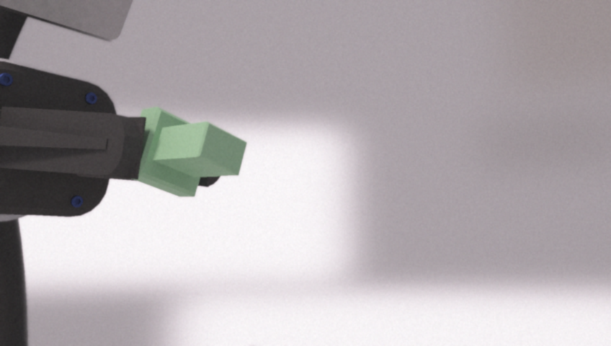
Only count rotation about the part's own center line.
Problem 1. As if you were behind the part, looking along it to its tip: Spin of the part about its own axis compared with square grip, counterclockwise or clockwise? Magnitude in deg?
Counterclockwise, 13°
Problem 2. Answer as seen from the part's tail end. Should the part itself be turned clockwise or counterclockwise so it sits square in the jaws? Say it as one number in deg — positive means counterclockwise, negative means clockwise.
-13
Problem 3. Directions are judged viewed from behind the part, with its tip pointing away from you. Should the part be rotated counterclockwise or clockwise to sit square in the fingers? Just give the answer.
Clockwise
